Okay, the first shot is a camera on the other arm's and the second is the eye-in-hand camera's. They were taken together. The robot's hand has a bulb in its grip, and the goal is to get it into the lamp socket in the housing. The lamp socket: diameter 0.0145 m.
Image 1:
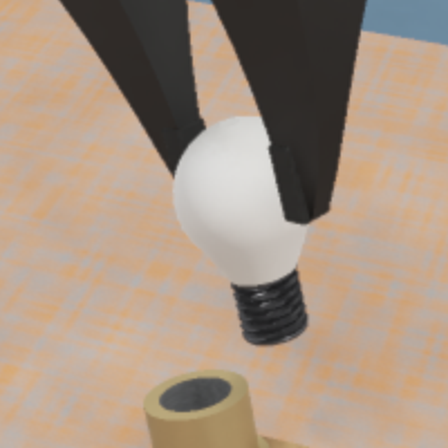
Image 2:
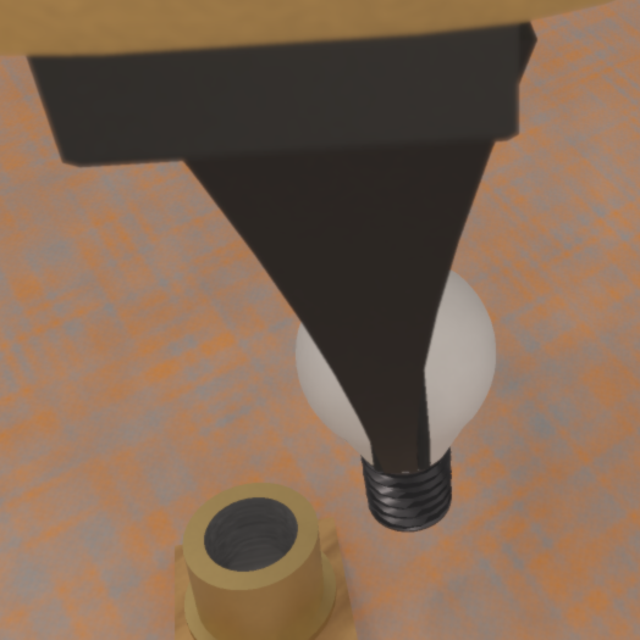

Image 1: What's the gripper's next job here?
Tilt the bulb's tail end 3° right and 2° away from the camera, pivoting on its leading end. Shift the bulb 18.1 mm left and 17.8 mm toward the camera. Then guide it straight in.
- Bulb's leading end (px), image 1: (276, 330)
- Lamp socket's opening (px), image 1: (195, 394)
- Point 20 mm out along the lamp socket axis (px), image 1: (176, 301)
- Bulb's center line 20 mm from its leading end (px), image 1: (256, 241)
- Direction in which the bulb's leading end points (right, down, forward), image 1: [0.28, 0.80, 0.53]
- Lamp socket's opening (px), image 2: (251, 532)
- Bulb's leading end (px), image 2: (410, 500)
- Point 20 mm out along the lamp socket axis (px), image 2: (236, 441)
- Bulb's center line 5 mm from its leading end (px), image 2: (408, 478)
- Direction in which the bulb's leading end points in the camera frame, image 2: [0.05, 0.81, 0.58]
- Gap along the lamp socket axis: 2.0 mm
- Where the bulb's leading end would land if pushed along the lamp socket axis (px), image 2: (410, 508)
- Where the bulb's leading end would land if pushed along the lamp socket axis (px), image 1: (277, 339)
